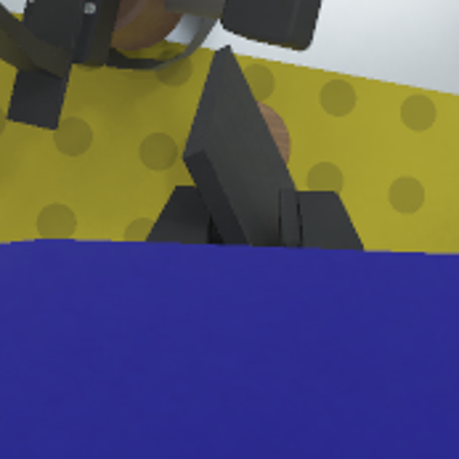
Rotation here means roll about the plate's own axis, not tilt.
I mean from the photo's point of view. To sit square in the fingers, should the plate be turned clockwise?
yes
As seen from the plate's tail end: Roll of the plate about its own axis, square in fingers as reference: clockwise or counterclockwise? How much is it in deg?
27° counterclockwise
